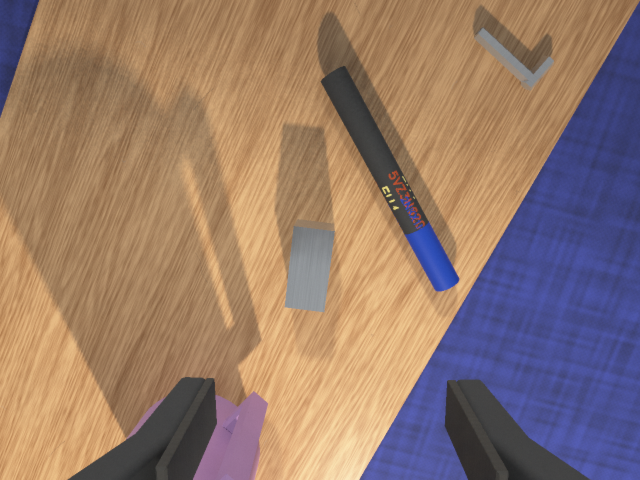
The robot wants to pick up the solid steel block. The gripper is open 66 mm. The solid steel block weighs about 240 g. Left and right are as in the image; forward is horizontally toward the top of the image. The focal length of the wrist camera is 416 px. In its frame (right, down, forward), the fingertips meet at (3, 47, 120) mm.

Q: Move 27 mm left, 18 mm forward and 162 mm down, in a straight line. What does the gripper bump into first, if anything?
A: The table

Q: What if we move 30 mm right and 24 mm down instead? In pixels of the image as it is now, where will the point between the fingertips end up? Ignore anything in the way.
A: (418, 364)
